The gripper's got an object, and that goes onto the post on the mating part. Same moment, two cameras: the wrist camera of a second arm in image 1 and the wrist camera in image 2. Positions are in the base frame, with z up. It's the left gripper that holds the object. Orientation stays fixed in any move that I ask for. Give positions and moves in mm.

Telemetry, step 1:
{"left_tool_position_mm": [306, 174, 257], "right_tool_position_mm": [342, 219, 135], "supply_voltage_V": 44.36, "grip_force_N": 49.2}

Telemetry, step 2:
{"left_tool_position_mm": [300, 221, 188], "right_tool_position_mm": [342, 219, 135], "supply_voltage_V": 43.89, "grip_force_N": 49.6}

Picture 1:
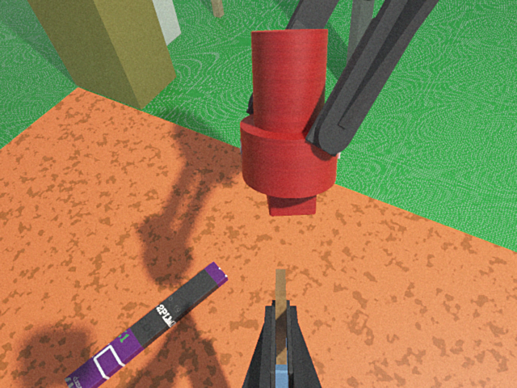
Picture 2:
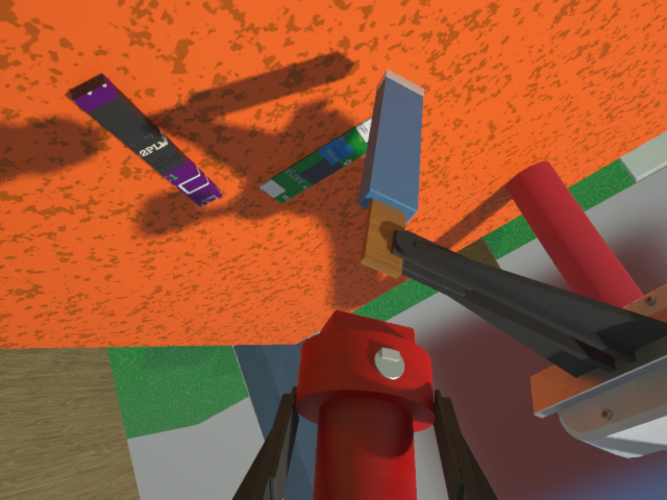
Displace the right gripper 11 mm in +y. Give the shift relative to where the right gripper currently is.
[0, 11, 0]
